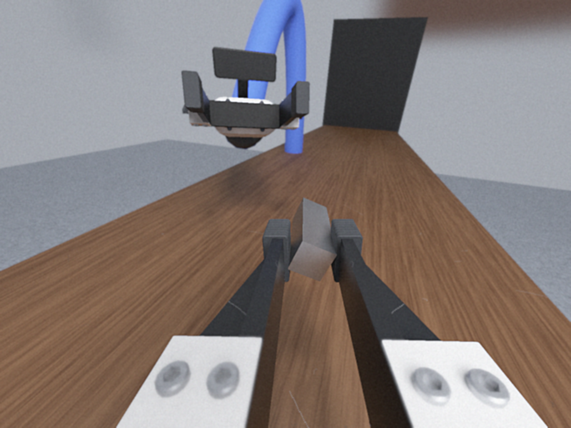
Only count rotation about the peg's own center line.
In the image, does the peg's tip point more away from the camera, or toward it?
away
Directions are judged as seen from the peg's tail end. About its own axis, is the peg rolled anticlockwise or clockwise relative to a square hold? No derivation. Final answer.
clockwise
